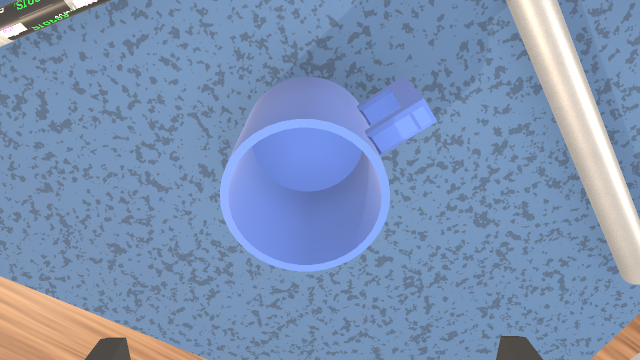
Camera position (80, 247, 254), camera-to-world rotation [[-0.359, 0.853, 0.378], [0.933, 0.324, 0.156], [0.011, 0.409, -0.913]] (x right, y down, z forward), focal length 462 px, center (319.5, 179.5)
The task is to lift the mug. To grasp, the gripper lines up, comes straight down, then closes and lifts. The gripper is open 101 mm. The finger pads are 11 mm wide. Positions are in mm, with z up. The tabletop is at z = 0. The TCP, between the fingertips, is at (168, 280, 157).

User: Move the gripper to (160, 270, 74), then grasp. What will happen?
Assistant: It's held firmly, and lifts cleanly.

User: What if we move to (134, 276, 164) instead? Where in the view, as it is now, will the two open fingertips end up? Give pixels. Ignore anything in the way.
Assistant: (132, 261) and (571, 260)

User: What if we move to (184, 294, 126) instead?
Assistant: (191, 326) and (477, 325)

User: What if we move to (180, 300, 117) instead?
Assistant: (215, 304) and (488, 304)
